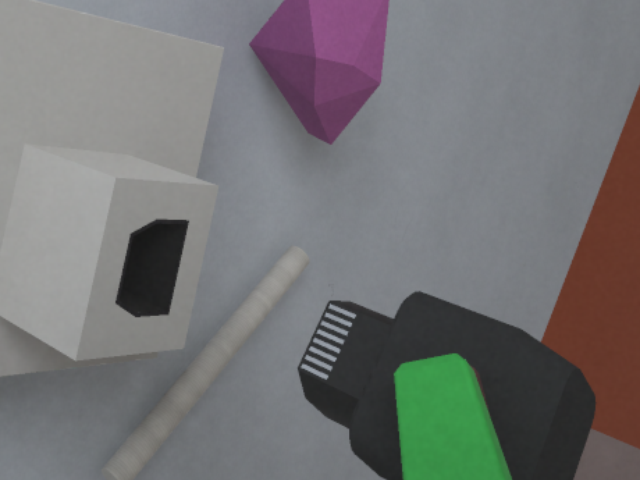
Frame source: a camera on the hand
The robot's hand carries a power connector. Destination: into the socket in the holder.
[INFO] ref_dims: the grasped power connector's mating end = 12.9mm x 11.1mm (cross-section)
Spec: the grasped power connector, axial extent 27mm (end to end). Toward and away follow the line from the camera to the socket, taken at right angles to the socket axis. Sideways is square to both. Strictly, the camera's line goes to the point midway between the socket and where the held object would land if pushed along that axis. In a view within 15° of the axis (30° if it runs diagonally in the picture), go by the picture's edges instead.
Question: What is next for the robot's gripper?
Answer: Twist the power connector 27 degrees counterclockwise, as seen from its rear end. Then push it straight in.
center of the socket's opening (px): [151, 267]
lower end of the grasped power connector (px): [329, 351]
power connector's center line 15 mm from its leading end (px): [447, 405]
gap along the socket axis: 29.8 mm
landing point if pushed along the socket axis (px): [151, 270]
